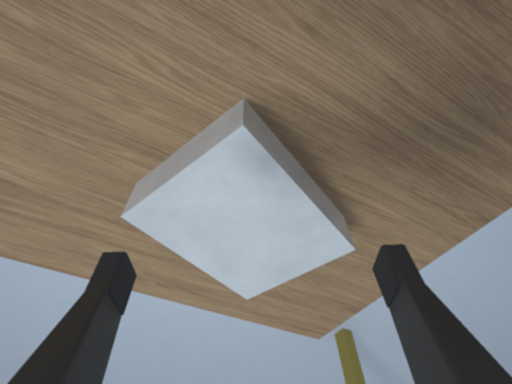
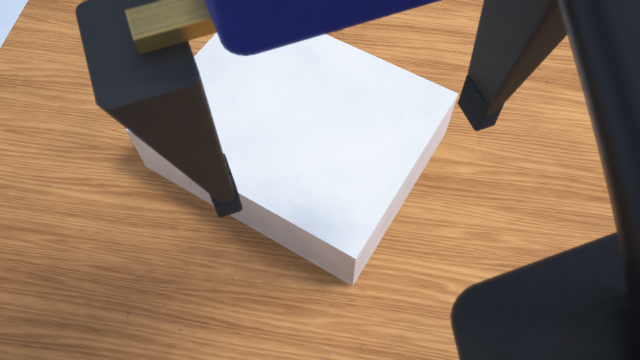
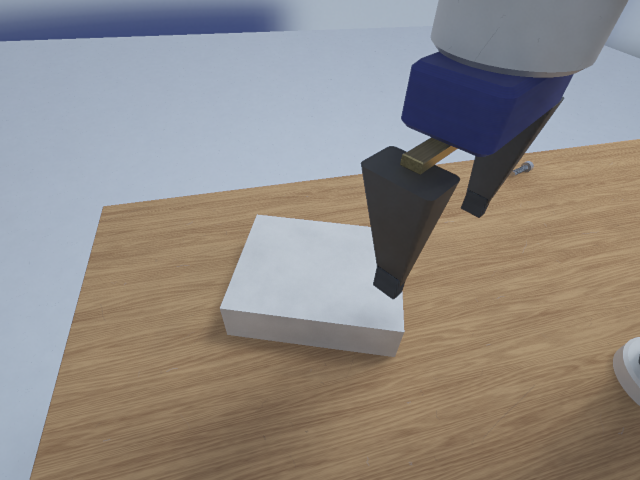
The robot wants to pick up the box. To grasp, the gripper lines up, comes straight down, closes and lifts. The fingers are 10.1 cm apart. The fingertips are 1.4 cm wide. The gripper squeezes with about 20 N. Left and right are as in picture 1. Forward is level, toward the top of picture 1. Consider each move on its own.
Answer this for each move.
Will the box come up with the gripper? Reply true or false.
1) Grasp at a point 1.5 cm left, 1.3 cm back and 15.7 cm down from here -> false
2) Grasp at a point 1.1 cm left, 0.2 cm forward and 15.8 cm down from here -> false
